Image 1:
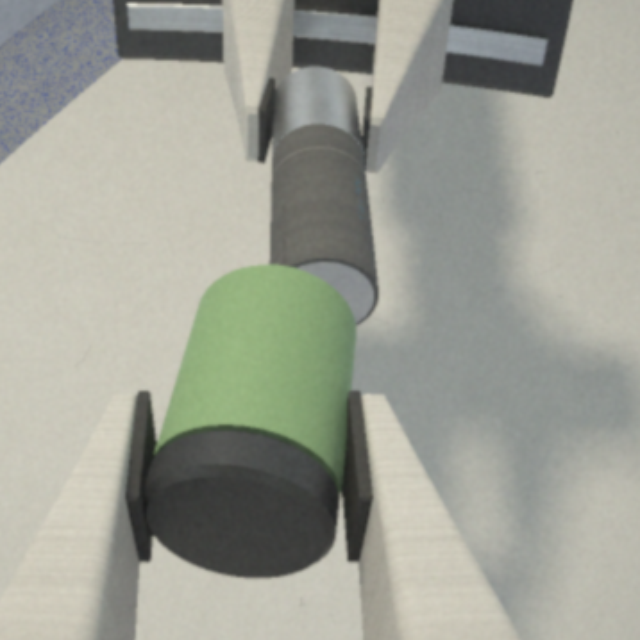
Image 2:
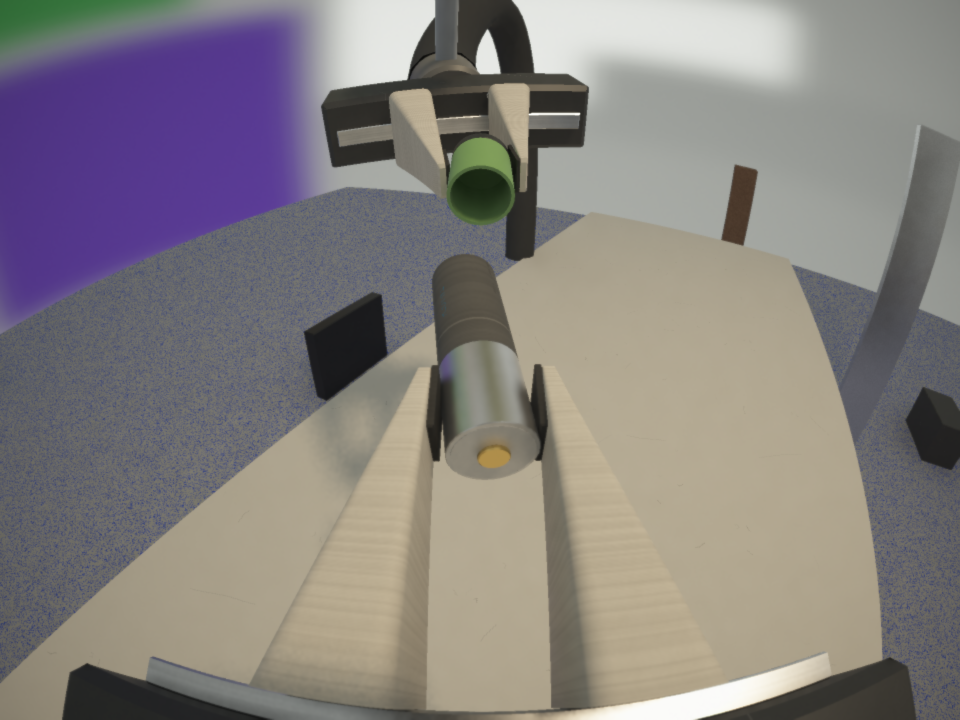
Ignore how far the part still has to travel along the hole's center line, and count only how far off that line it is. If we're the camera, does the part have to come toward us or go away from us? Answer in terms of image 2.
toward us

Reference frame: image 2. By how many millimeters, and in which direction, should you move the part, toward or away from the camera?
17 mm toward the camera

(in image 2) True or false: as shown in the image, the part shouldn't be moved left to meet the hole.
True

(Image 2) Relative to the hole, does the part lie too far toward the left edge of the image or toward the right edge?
It lies too far toward the left edge.

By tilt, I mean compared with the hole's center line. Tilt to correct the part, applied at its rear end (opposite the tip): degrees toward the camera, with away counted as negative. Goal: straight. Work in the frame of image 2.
-5.3°

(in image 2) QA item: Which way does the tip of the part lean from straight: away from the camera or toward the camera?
The tip leans 5.3° away from the camera.

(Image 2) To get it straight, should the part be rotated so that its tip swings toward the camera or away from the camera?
Toward the camera

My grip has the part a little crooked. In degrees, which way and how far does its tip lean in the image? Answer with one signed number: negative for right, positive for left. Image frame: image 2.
6.7°
